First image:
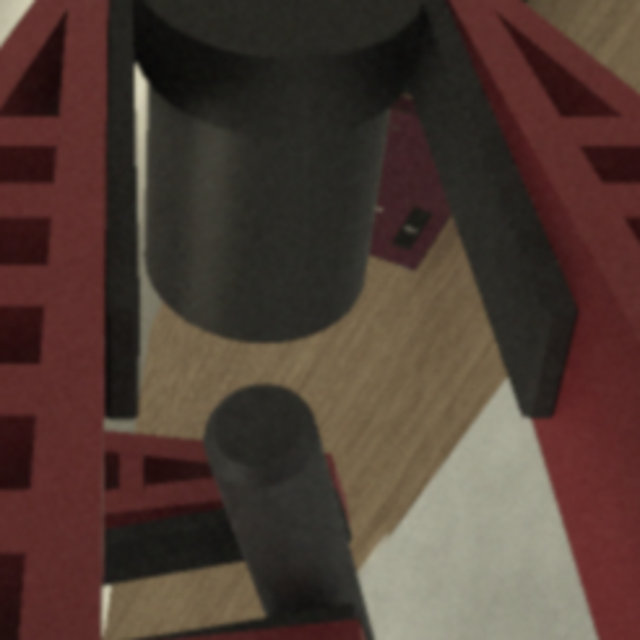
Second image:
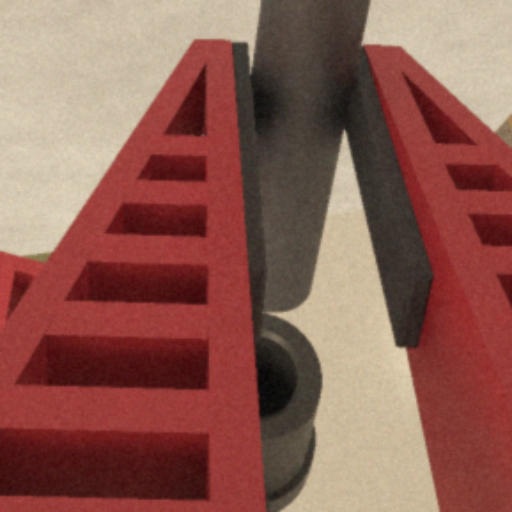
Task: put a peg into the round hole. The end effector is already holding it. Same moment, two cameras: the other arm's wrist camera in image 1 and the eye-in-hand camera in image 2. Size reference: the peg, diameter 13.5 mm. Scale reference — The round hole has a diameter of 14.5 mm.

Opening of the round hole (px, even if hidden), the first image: (254, 259)
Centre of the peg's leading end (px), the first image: (257, 426)
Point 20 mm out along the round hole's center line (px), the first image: (243, 387)
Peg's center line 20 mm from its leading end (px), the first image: (286, 517)
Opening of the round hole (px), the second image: (256, 373)
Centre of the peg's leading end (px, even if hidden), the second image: (266, 285)
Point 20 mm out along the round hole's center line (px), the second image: (262, 320)
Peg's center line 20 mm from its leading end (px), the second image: (283, 187)
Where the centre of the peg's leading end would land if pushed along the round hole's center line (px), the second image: (258, 361)
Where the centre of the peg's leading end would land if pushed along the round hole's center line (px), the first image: (273, 256)

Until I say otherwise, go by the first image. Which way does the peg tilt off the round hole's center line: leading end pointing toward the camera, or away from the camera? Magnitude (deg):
7° toward

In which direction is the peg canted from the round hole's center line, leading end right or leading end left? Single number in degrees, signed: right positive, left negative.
-13

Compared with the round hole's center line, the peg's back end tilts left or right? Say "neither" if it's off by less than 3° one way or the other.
Right

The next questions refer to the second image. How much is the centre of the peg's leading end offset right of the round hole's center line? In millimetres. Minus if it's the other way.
+0.1

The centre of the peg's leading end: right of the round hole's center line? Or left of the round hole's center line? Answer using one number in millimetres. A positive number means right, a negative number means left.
+0.1

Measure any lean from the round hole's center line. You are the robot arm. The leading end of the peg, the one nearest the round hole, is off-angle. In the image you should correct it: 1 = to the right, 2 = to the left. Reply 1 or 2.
1

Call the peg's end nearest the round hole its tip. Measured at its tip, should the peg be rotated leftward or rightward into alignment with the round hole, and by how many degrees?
Rightward, 2°
